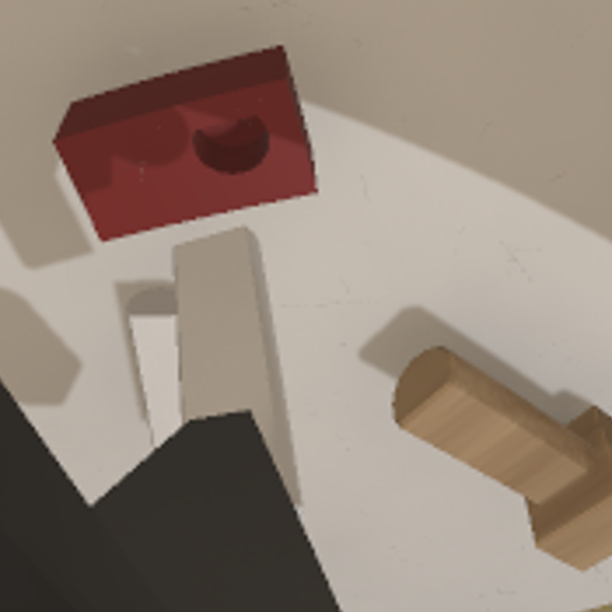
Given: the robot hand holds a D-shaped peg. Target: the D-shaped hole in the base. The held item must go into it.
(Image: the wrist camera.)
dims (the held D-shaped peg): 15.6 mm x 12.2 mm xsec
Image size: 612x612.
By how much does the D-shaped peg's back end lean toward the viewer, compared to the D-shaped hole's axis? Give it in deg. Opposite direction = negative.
-3

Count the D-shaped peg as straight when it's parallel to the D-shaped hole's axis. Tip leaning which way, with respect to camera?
Toward the camera.

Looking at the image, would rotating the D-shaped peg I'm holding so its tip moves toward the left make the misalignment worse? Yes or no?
Yes

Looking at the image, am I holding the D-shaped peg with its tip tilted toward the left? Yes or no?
Yes

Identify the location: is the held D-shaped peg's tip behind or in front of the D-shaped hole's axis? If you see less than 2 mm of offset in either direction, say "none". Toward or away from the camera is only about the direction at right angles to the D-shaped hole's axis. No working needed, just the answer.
Behind

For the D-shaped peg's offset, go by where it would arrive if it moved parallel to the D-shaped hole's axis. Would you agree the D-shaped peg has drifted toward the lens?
No
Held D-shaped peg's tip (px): [216, 253]
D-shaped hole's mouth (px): [231, 141]
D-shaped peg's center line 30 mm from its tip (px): [230, 379]
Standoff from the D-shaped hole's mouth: 33.0 mm
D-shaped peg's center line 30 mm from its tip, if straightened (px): [208, 370]
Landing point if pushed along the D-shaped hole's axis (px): [223, 164]
